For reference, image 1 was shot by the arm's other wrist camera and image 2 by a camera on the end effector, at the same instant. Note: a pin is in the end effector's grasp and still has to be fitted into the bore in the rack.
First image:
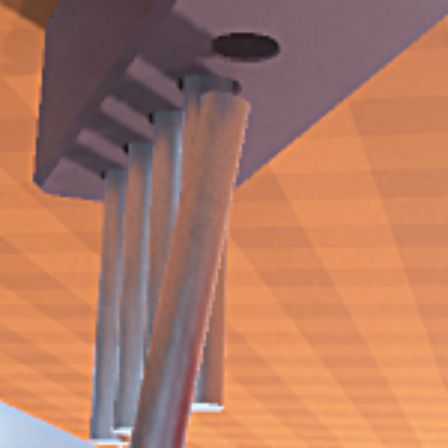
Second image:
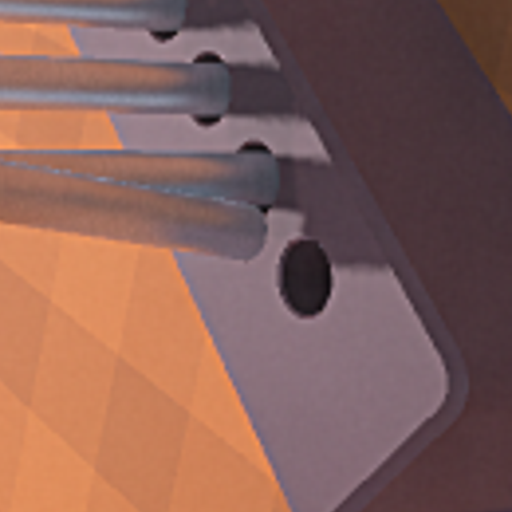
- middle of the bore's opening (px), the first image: (243,48)
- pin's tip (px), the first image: (225,101)
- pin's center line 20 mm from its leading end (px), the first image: (188,283)
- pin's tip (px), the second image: (247,232)
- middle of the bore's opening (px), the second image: (304,277)
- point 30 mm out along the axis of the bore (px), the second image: (24,286)
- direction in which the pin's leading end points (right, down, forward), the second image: [0.84, 0.17, 0.52]
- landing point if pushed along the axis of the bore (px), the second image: (281,232)
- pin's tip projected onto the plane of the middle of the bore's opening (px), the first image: (226,66)

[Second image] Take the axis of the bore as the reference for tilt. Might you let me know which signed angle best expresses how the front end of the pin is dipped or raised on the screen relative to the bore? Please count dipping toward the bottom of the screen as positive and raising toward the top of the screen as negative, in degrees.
+7.6°

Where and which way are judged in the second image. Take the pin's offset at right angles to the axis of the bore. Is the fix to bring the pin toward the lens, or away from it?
Toward the lens, 2.9 mm.

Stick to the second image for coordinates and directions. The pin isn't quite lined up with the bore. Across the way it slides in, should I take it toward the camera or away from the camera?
toward

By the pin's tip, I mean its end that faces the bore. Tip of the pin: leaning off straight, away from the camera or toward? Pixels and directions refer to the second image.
Away

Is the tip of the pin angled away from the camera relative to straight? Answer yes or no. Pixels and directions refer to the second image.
yes

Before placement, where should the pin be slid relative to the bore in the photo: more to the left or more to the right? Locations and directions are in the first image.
It should be slid more to the right.
